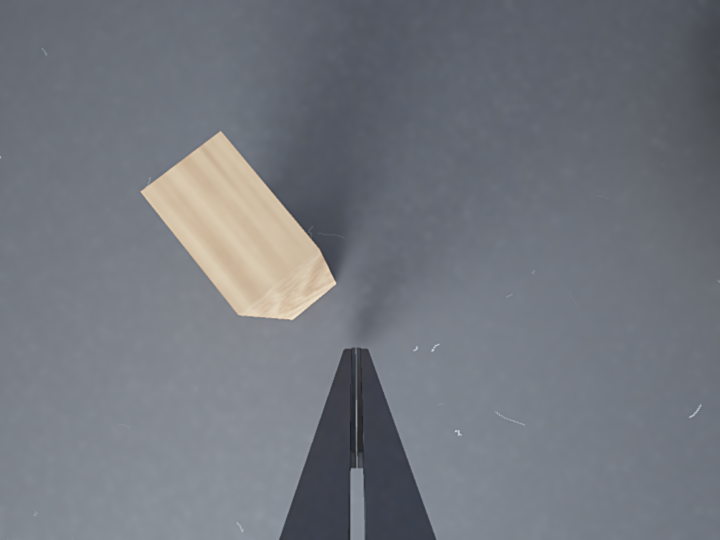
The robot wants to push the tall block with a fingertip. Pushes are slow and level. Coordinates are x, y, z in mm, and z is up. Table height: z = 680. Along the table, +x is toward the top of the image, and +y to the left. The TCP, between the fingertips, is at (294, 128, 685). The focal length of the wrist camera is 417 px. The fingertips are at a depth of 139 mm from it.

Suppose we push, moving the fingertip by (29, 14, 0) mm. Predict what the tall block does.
It slides, and turns counterclockwise by about 15° (seen from above).

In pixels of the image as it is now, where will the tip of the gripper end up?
(316, 268)

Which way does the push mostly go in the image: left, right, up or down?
up

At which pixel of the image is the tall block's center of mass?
(266, 251)

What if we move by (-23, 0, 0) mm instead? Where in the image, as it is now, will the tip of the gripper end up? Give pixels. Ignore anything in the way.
(355, 426)
